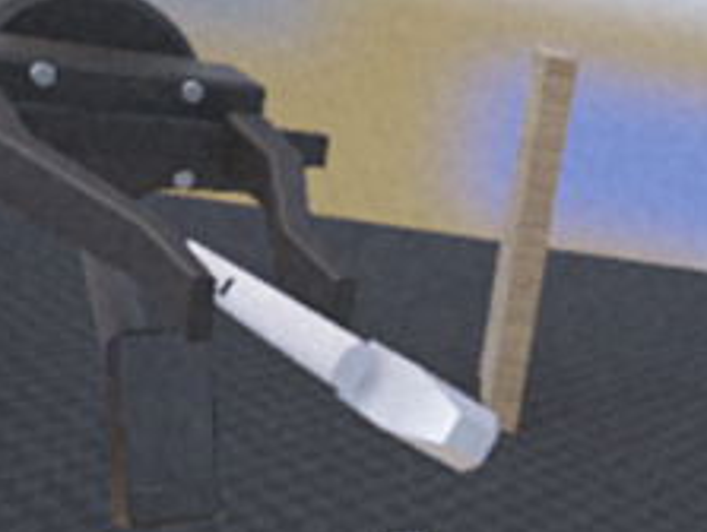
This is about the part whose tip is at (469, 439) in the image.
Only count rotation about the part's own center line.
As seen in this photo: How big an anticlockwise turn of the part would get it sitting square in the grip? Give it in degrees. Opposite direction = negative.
30

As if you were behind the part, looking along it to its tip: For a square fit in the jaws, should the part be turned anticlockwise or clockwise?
Clockwise

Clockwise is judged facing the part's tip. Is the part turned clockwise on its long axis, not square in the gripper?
Yes
